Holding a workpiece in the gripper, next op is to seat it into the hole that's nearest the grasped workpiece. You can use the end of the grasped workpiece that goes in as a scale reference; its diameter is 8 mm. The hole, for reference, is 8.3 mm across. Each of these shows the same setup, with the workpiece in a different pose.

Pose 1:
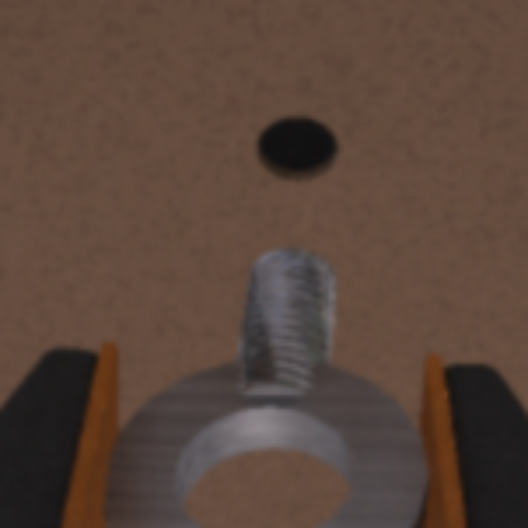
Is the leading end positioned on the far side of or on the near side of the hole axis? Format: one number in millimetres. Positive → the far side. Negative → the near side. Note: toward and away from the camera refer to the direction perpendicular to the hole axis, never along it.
-3.9

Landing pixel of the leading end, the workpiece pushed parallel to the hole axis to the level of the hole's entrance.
(298, 118)

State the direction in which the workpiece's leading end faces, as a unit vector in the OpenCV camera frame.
[0.08, -0.75, 0.66]

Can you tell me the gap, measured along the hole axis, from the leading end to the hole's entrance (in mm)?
23.9 mm

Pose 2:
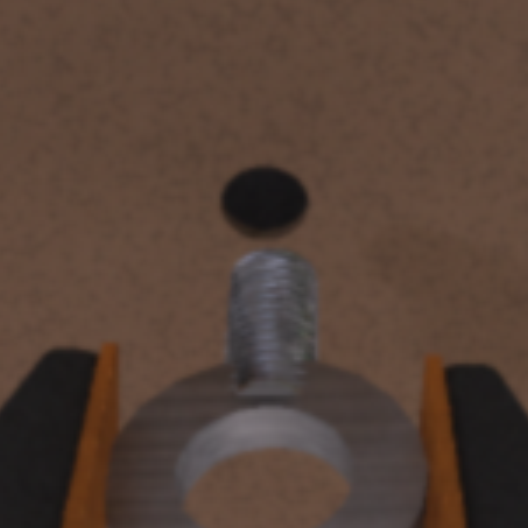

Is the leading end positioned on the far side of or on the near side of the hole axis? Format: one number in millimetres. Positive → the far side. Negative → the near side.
1.5

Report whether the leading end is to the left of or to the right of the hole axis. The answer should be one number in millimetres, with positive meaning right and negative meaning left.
1.2

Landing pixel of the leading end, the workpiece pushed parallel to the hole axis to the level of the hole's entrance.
(276, 217)

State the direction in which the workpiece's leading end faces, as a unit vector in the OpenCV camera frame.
[0.01, -0.75, 0.66]

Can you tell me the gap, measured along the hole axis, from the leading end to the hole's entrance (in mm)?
9.7 mm

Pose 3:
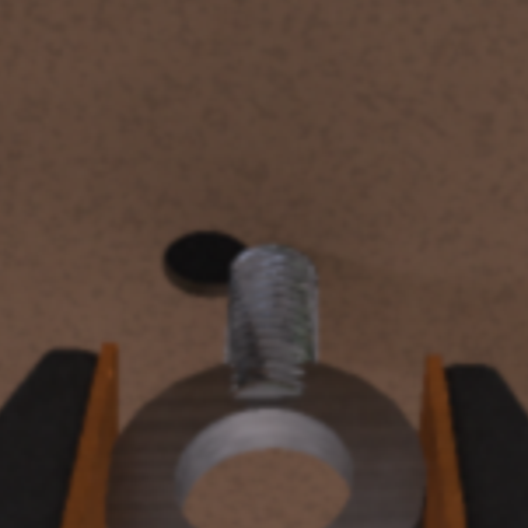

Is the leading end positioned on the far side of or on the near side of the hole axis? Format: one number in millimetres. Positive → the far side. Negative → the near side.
0.5

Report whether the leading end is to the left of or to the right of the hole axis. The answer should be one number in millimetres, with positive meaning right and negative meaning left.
5.8

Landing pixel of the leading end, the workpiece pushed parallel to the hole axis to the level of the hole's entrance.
(274, 273)

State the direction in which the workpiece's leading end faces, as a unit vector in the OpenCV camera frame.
[0.01, -0.77, 0.63]

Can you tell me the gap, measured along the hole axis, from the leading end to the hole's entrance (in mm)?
0.1 mm

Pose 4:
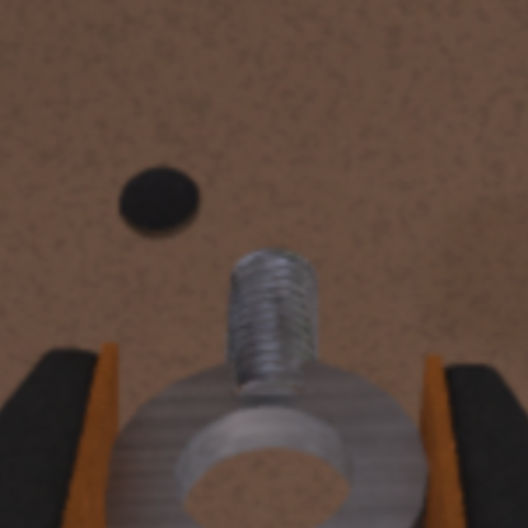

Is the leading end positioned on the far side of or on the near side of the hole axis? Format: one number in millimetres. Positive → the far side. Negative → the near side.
-1.3

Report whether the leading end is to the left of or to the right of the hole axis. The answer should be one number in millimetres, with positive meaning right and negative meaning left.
8.9

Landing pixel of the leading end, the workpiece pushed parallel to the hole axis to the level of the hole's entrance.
(245, 172)

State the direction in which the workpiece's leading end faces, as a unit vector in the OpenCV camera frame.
[0.01, -0.75, 0.66]

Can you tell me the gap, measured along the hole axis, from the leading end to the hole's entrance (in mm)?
20.1 mm

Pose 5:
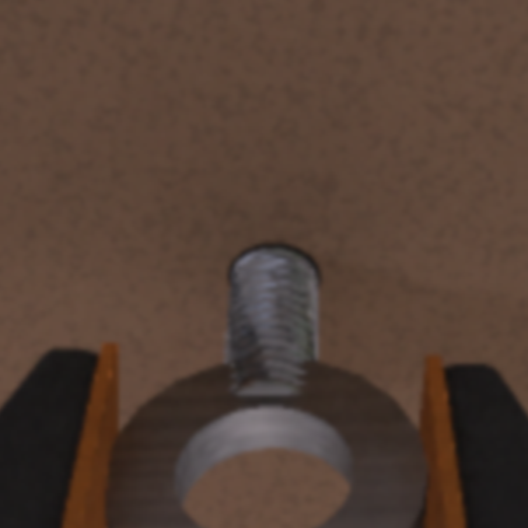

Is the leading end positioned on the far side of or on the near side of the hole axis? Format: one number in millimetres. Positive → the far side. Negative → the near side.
0.0

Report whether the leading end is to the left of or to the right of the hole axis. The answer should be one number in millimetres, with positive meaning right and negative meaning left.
0.0

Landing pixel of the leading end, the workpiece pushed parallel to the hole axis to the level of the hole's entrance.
(274, 277)

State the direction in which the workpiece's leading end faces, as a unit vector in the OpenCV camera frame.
[0.01, -0.75, 0.66]

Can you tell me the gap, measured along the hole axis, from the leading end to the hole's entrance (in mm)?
0.2 mm

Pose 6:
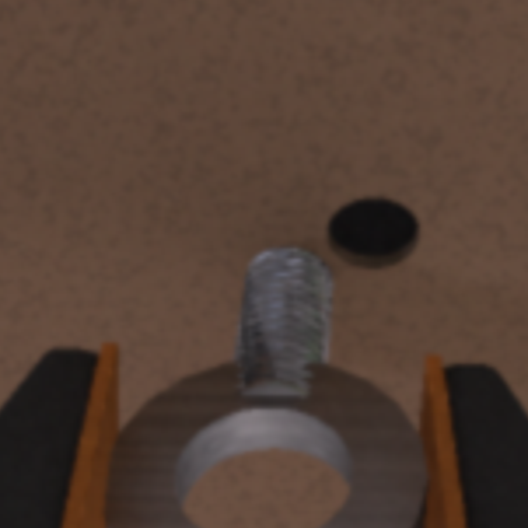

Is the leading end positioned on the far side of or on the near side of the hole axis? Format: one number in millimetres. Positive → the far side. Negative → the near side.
3.3

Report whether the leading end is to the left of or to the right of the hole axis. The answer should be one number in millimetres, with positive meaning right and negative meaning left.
-7.4

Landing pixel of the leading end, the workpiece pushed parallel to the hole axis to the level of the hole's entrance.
(290, 261)

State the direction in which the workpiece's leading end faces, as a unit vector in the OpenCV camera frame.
[0.06, -0.76, 0.65]

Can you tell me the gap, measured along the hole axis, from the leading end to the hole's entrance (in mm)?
2.1 mm

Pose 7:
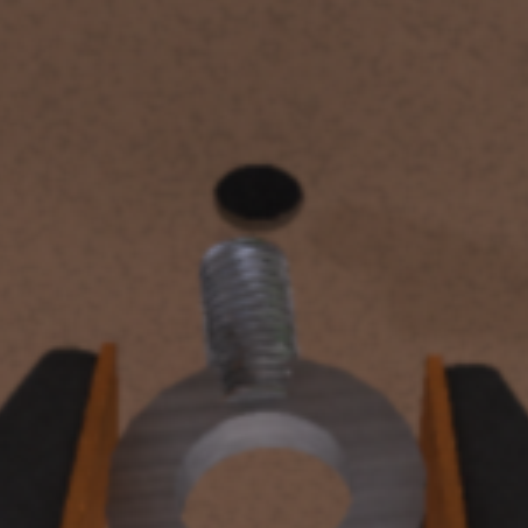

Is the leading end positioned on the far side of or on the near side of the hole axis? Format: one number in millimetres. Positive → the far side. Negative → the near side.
1.1

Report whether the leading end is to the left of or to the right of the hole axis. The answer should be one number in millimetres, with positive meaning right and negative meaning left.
-1.2

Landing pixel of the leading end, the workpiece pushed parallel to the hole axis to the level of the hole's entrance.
(244, 207)

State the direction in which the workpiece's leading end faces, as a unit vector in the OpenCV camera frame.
[-0.10, -0.82, 0.56]

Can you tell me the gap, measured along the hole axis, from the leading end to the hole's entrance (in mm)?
7.6 mm

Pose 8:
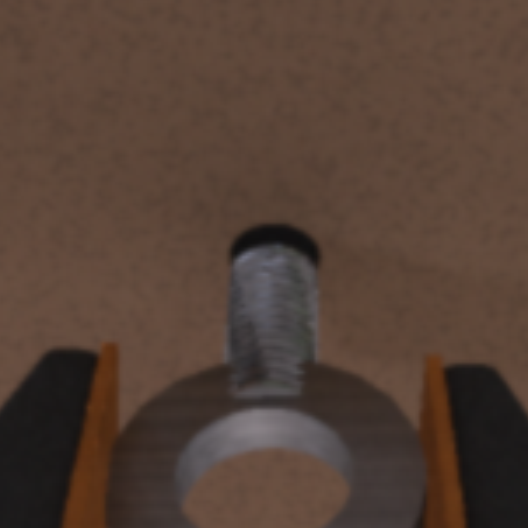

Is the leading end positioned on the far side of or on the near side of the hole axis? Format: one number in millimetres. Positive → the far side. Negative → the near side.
0.0

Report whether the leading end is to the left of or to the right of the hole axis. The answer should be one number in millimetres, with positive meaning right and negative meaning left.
0.0

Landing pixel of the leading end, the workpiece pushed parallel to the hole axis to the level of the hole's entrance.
(274, 257)

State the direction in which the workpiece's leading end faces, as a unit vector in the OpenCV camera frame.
[0.01, -0.76, 0.65]

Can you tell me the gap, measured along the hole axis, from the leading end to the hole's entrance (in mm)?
2.4 mm
